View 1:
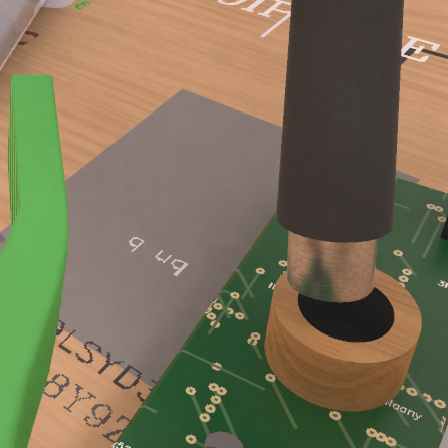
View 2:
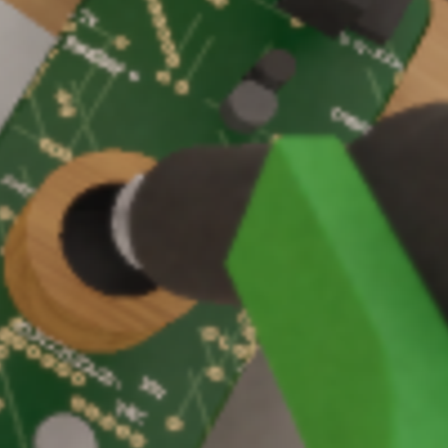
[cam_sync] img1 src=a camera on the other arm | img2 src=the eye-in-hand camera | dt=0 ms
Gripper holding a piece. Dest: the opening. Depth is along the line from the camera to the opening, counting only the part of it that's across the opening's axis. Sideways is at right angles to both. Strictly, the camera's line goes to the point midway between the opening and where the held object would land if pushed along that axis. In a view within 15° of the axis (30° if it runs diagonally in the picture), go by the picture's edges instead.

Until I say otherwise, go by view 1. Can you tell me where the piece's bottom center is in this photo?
[329, 283]
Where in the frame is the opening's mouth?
[345, 307]
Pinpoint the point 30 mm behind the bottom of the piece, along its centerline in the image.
[342, 62]
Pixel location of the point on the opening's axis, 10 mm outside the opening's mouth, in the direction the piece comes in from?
[358, 254]
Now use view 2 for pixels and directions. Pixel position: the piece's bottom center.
[166, 221]
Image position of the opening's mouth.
[120, 239]
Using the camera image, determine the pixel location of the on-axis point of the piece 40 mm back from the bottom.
[394, 234]
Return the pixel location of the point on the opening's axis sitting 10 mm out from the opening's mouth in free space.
[153, 208]
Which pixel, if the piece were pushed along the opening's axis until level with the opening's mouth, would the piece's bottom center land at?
[149, 236]
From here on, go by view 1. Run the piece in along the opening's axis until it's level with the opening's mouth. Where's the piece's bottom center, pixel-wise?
[323, 308]
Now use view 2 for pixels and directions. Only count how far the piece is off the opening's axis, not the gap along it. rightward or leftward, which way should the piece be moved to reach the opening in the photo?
leftward
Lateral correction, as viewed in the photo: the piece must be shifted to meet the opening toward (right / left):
Left
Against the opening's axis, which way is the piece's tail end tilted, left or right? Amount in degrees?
right, 1°
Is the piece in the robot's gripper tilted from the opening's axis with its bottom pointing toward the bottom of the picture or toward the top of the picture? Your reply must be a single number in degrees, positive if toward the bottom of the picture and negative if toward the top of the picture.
-18
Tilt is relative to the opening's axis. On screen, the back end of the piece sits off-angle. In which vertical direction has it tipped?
Down
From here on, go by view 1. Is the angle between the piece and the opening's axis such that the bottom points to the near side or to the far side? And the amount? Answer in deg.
near side, 17°
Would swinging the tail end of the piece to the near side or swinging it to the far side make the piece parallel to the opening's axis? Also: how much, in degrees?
near side, 17°
